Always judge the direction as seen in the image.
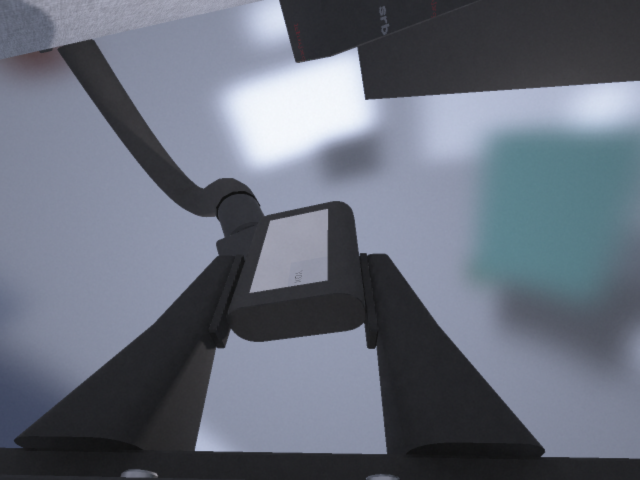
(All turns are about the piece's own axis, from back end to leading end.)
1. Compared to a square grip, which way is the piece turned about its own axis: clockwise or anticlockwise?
anticlockwise
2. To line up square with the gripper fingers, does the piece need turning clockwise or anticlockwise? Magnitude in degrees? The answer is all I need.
12.5 deg clockwise
